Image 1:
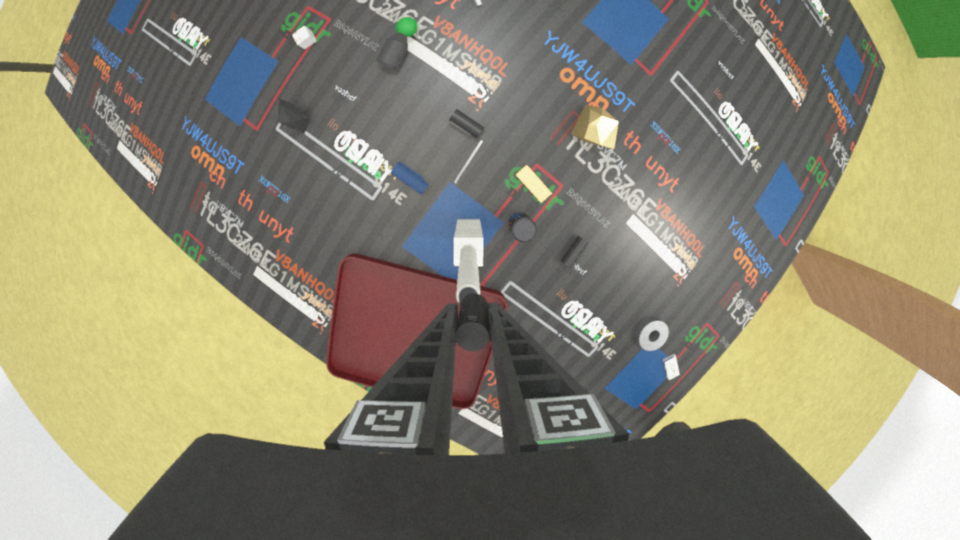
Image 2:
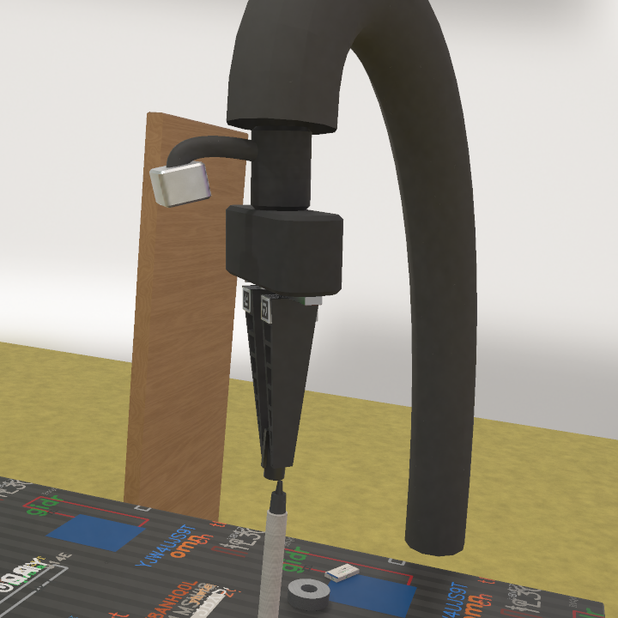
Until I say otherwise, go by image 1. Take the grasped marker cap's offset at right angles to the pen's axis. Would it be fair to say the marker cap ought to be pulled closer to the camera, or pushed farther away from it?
pushed
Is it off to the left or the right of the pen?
right
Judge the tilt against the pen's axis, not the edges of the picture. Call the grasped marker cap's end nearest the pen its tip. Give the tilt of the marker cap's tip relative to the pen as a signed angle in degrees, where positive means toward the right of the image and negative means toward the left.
+2°
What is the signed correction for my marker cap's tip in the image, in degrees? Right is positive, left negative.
-2°
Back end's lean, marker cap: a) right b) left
b
